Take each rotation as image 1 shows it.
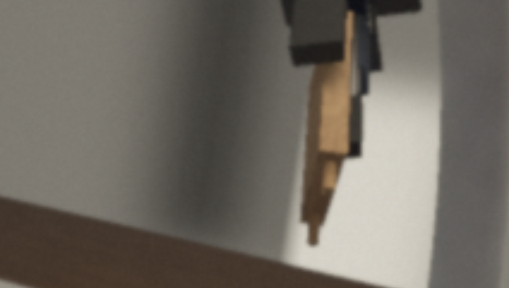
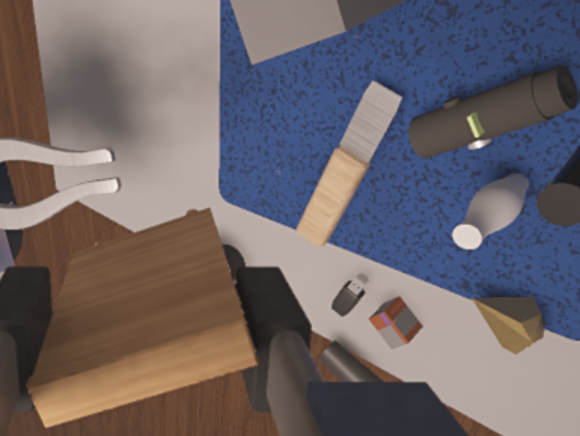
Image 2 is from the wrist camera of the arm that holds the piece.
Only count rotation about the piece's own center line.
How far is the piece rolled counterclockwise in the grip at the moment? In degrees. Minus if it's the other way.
-20
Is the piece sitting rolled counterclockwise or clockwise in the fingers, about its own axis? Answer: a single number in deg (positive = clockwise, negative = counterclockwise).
20
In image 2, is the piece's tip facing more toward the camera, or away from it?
Away
